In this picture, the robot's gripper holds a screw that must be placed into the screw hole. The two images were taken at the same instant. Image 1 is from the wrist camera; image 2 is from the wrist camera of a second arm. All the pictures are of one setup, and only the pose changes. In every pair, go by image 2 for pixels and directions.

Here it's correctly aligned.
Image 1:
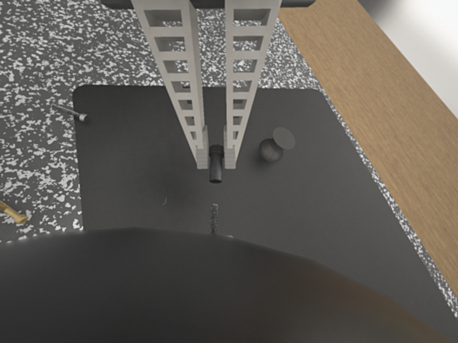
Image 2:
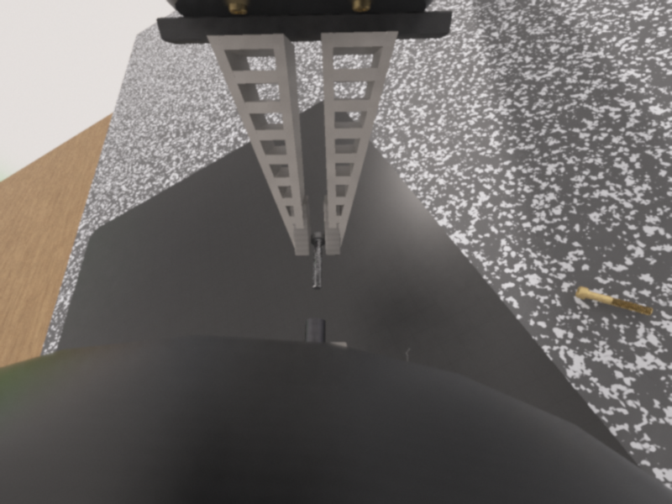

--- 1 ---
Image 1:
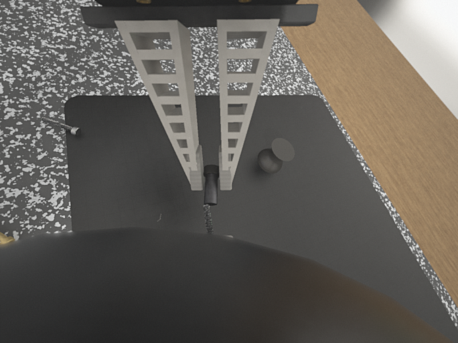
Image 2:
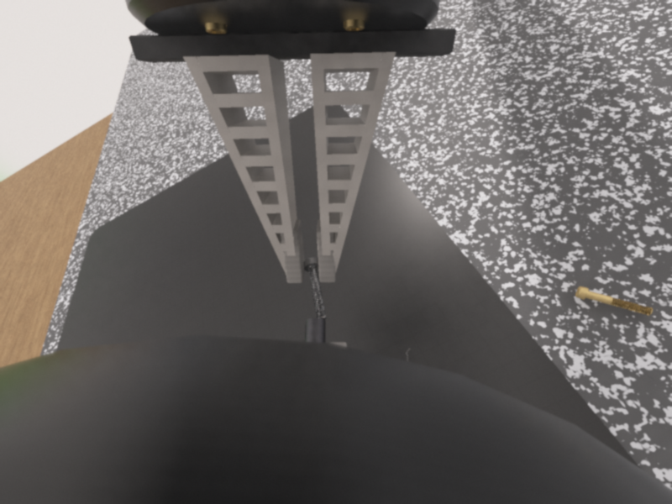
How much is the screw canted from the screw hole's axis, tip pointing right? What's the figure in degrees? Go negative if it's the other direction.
11
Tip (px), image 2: (321, 319)

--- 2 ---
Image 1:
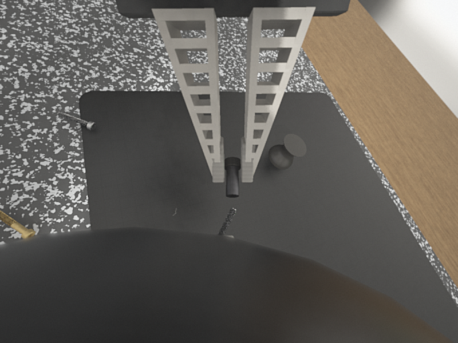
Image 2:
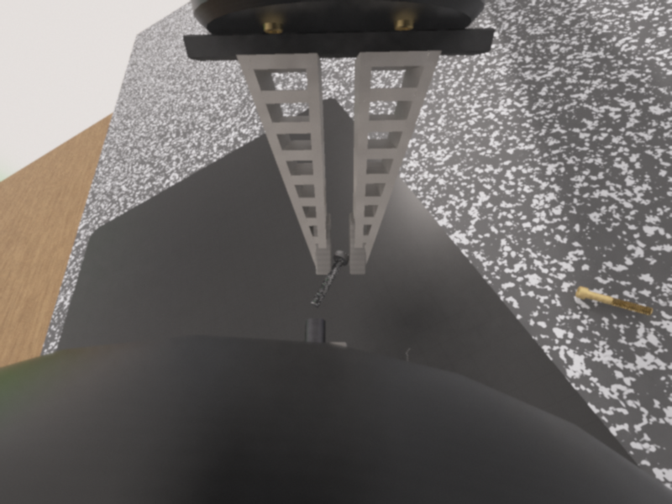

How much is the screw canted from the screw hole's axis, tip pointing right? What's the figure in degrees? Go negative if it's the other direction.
-27
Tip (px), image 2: (314, 305)

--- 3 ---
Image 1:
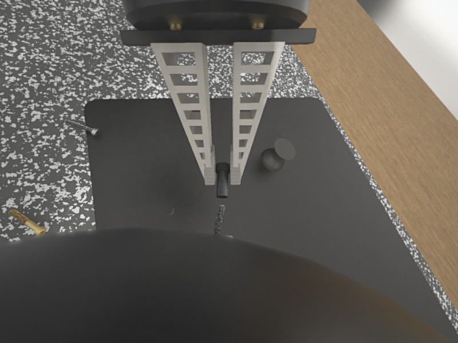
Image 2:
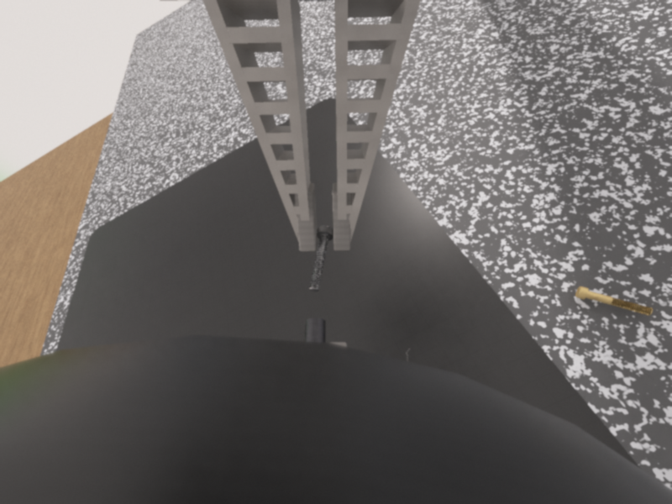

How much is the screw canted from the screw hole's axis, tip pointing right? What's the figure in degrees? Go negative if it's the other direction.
-9
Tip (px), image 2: (313, 290)
